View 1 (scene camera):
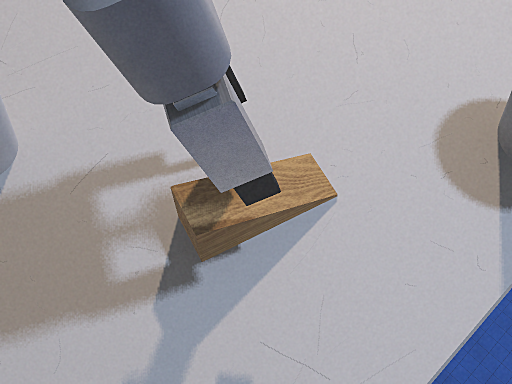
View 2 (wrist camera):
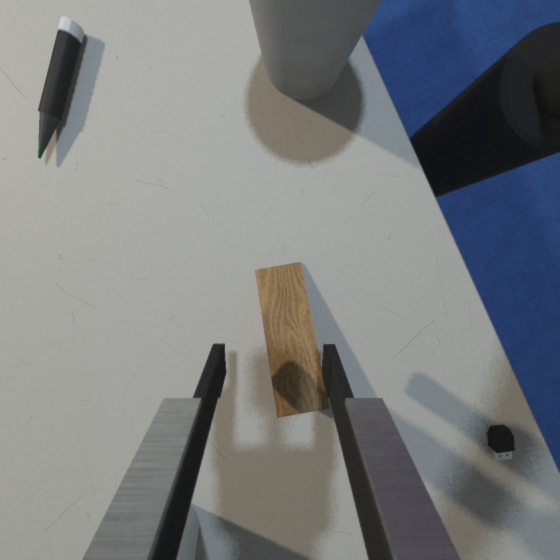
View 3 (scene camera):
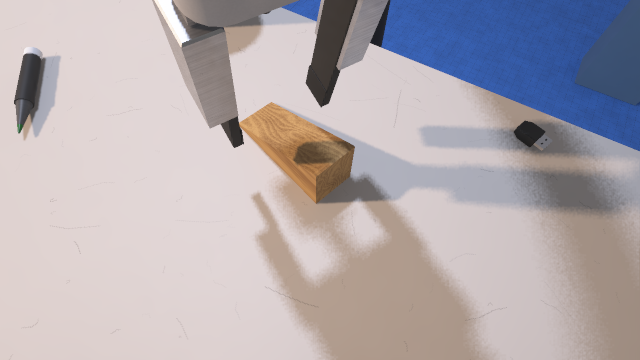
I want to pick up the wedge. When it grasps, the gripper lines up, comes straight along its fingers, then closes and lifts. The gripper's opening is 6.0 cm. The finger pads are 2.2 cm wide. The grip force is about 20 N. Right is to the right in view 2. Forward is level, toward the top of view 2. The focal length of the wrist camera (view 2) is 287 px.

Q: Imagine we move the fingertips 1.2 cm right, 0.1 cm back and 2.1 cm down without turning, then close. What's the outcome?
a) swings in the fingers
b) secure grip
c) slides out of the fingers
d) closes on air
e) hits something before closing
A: d
